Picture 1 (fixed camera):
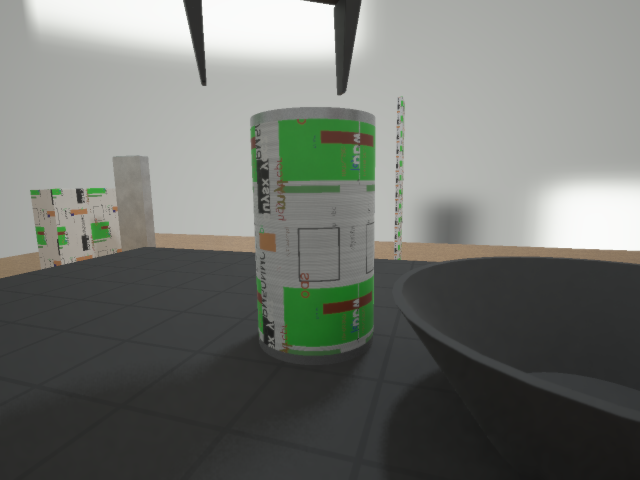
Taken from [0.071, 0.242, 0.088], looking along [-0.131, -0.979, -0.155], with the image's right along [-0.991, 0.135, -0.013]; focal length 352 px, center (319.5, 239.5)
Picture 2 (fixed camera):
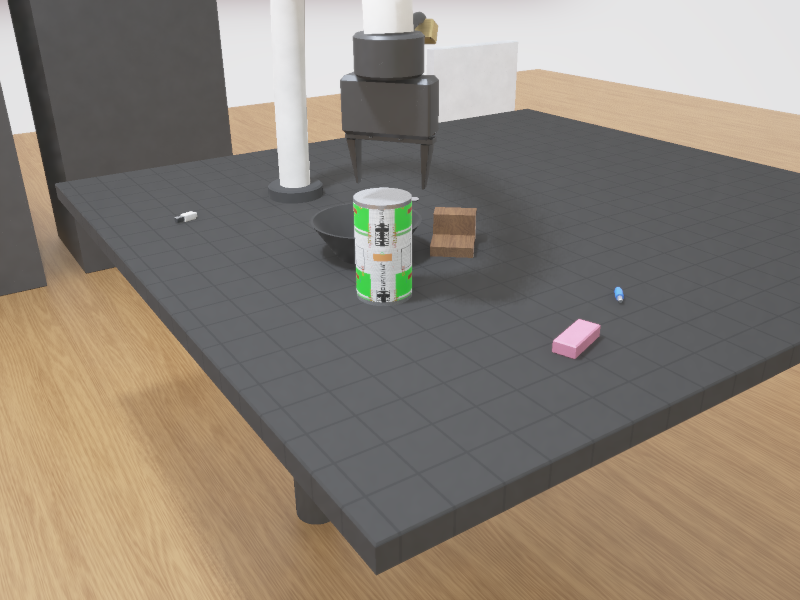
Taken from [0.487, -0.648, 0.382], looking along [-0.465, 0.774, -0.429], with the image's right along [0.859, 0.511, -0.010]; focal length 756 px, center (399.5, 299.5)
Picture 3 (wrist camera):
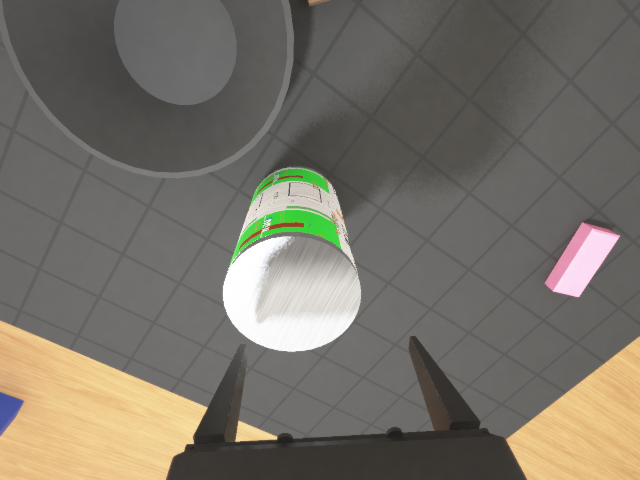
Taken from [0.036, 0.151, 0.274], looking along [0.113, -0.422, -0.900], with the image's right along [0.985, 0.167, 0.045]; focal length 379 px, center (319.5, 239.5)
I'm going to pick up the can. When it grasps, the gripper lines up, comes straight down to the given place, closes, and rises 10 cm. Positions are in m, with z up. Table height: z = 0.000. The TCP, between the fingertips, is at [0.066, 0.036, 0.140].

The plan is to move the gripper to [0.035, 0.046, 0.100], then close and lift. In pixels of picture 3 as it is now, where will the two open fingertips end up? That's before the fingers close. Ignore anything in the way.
[197, 276] and [338, 271]

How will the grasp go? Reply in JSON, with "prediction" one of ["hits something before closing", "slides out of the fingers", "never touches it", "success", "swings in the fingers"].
{"prediction": "hits something before closing"}

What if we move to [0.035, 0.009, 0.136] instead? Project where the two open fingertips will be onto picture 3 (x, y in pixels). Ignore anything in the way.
[178, 381] and [331, 373]

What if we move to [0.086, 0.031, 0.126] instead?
[289, 341] and [436, 334]
